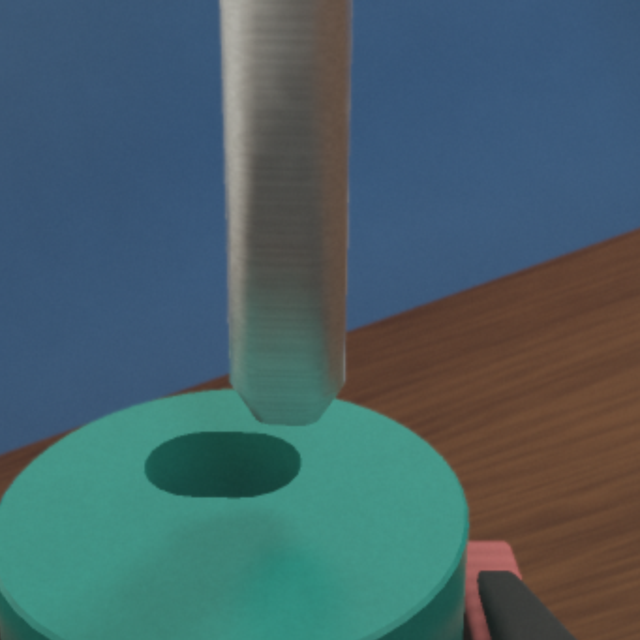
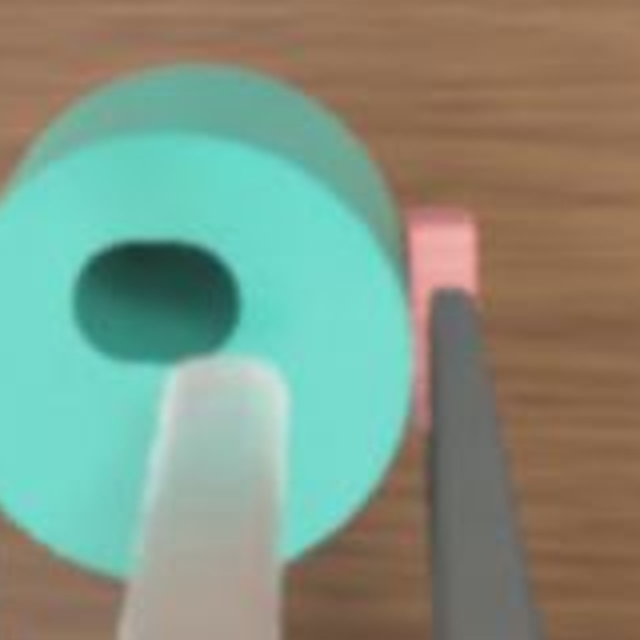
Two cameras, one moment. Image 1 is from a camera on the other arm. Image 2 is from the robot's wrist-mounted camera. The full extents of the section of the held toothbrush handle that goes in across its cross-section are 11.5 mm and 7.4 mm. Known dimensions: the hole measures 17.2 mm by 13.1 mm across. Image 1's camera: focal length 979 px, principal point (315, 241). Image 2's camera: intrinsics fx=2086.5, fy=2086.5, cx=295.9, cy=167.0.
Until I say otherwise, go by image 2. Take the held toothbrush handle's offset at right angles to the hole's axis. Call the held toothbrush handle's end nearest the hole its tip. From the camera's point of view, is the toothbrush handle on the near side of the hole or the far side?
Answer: The far side.

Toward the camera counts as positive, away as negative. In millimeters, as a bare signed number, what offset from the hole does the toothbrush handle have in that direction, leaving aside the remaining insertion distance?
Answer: -3.3

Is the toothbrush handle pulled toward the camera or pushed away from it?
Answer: pushed

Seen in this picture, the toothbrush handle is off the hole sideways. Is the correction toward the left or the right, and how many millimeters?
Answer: Toward the left, 8.4 mm
